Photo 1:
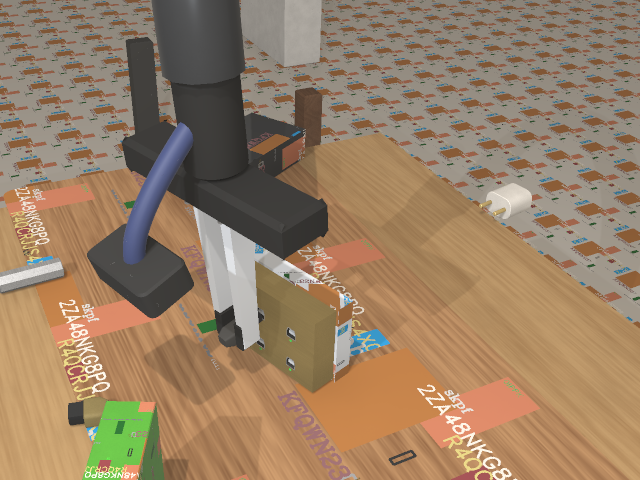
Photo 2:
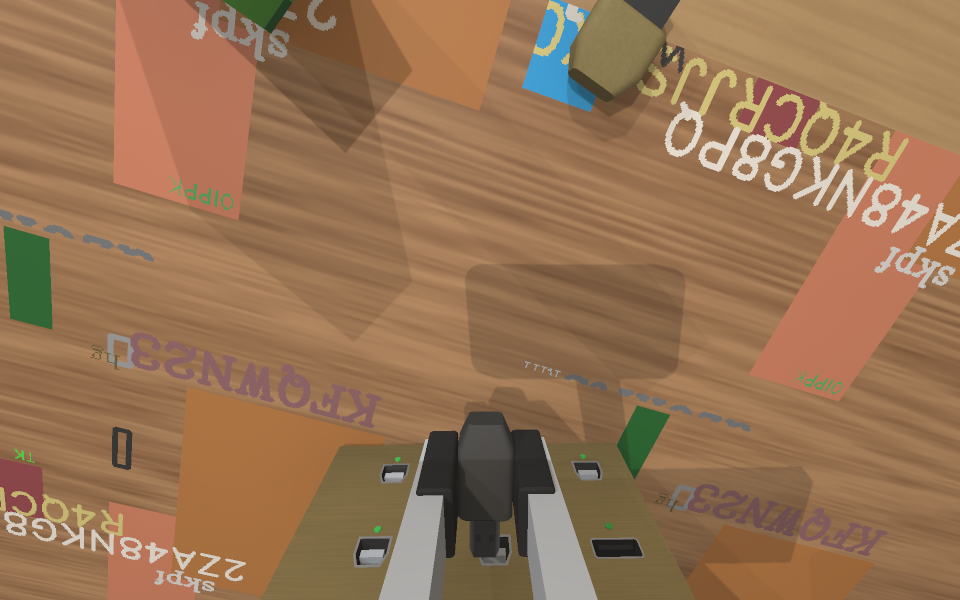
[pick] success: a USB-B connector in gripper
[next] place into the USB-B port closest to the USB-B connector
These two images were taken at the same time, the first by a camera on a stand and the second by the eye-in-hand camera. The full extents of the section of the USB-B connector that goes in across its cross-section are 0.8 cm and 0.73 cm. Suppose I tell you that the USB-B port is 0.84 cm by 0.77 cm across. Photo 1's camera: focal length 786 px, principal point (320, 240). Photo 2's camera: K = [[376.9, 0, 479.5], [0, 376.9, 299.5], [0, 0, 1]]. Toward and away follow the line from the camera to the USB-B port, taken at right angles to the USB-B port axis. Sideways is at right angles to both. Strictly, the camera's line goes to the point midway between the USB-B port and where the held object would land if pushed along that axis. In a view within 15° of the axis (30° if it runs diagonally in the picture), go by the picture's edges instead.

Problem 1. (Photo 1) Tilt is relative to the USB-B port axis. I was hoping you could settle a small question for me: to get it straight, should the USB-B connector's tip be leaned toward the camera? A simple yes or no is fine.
No

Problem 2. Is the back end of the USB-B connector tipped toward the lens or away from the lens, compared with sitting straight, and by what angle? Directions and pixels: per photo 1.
Away from the lens, 9°

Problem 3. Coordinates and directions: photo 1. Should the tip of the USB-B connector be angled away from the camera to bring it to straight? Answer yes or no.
yes

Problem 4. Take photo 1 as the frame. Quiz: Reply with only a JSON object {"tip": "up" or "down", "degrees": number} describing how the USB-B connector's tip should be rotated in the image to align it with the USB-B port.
{"tip": "down", "degrees": 6}

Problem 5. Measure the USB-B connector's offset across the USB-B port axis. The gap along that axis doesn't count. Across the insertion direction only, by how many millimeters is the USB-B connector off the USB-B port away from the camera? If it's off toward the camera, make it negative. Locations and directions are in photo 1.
-3.5 mm

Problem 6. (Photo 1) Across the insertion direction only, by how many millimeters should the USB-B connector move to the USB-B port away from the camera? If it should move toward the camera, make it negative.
+3.5 mm
